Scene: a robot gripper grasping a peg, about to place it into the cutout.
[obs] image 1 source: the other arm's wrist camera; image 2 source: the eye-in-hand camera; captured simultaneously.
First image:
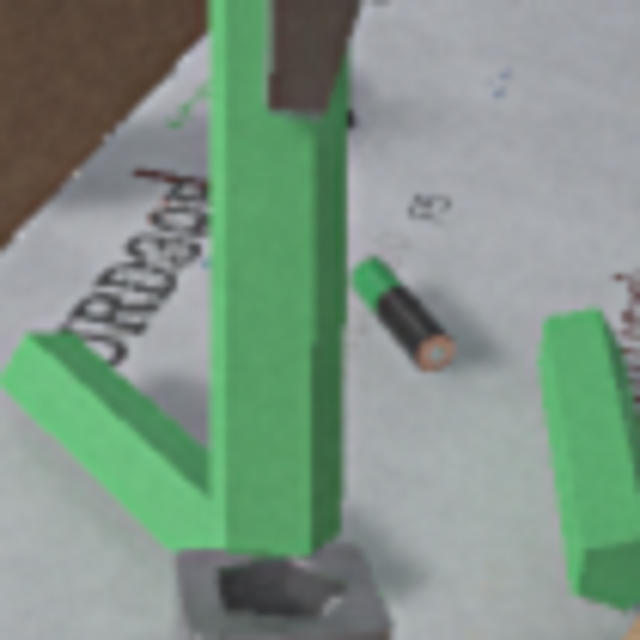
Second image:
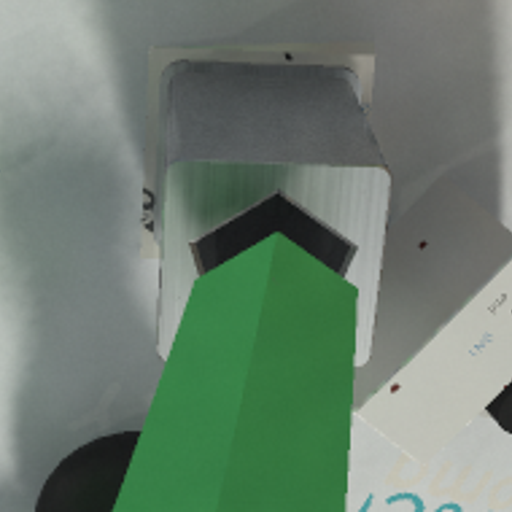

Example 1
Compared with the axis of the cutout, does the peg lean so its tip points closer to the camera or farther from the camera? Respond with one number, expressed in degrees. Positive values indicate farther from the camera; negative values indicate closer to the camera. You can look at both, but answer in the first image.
-9

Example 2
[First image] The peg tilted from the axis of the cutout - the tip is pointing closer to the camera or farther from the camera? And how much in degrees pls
9° closer

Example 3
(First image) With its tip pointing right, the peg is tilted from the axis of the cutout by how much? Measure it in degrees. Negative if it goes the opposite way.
1

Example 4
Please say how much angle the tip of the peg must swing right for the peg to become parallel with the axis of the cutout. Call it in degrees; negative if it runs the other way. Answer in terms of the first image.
-1

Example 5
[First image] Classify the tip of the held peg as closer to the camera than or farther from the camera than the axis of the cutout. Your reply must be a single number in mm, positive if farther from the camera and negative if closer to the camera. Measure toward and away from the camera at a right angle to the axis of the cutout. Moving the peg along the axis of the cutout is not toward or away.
-0.3
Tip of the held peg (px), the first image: (273, 541)
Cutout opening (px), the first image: (279, 587)
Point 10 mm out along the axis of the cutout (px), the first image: (280, 543)
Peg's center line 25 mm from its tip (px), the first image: (274, 421)
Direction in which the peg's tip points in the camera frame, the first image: [-0.01, 0.97, 0.25]
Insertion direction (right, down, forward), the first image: [-0.03, 0.92, 0.40]
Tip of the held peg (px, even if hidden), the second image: (276, 304)
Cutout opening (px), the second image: (272, 269)
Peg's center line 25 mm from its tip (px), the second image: (261, 379)
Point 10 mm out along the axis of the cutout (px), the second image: (275, 295)
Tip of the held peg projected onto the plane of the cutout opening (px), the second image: (271, 276)
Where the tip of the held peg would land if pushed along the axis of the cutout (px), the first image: (272, 587)

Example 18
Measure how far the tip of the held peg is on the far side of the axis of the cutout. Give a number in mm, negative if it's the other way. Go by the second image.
1.5

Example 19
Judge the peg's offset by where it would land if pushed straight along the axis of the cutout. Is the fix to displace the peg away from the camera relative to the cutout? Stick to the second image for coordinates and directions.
No
